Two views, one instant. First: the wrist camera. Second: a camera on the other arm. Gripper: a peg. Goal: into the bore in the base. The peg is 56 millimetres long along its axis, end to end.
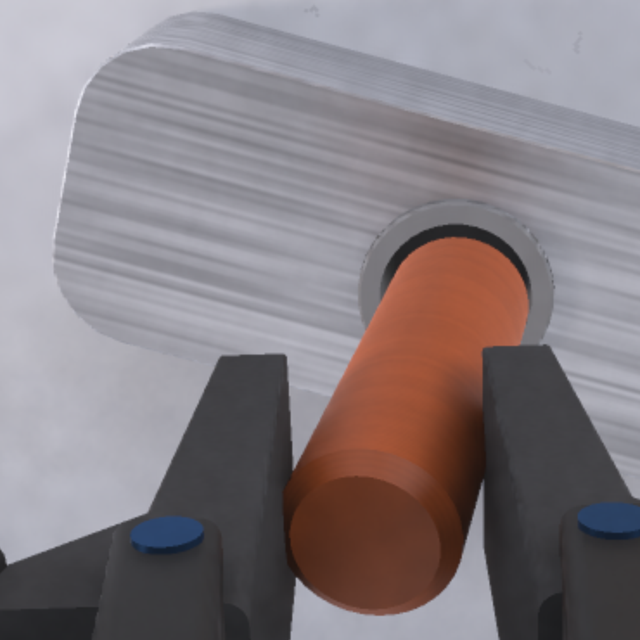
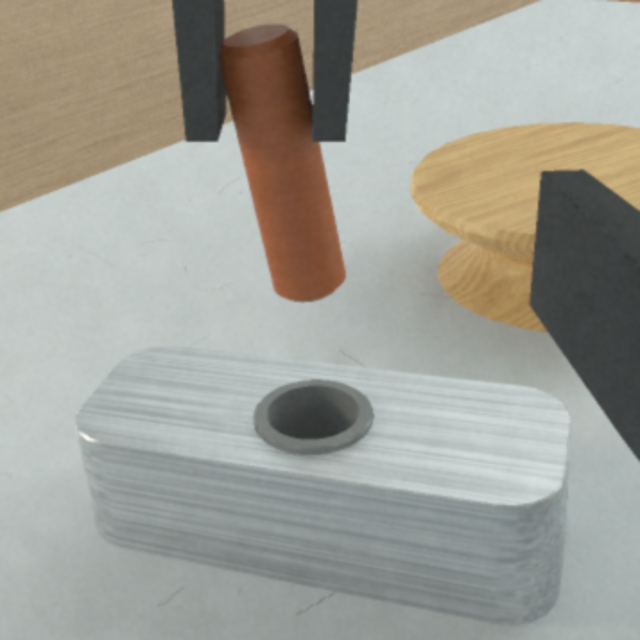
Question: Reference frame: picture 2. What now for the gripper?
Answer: Swing the peg's back end 7° right and 2° away from the camera, pivoting on its tip. Shift the peg 1.7 mm left and 8.4 mm toward the camera. Then guide it straight in.
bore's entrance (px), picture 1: x=455, y=298
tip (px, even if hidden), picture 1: x=460, y=298
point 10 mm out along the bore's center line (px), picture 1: x=453, y=323
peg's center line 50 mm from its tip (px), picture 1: x=378, y=509
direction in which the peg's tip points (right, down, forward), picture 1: [0.20, -0.44, 0.88]
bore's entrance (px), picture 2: x=312, y=411
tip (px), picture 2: x=310, y=286
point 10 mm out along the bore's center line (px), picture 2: x=309, y=372
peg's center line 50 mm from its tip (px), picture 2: x=261, y=64
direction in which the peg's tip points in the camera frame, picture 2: [0.23, 0.87, 0.43]
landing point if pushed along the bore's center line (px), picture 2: x=318, y=389
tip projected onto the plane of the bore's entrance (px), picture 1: x=464, y=235
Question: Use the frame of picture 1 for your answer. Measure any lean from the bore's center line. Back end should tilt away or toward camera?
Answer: toward
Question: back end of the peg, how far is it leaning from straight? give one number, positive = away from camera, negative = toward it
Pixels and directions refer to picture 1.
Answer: +3°
